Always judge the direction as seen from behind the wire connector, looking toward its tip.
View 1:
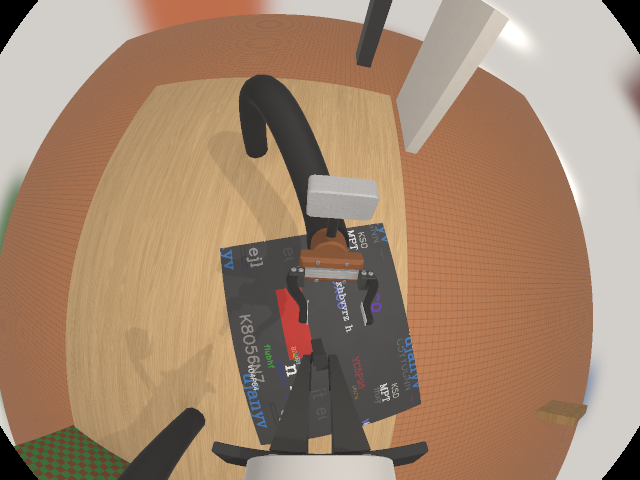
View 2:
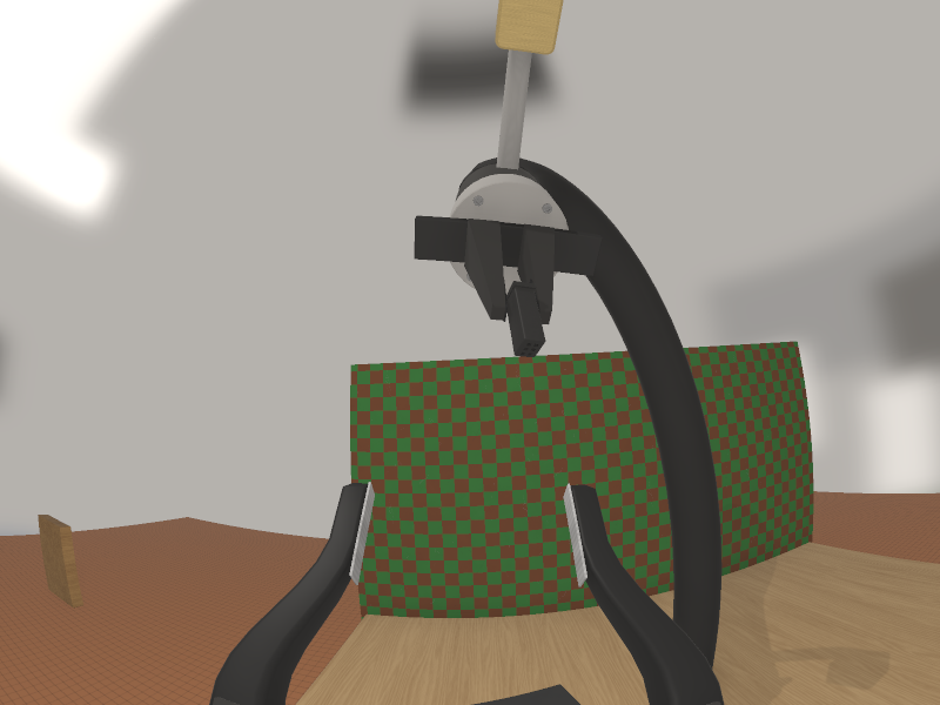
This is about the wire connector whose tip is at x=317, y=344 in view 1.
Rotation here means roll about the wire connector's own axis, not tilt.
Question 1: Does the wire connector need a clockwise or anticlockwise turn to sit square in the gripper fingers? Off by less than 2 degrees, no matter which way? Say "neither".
Clockwise
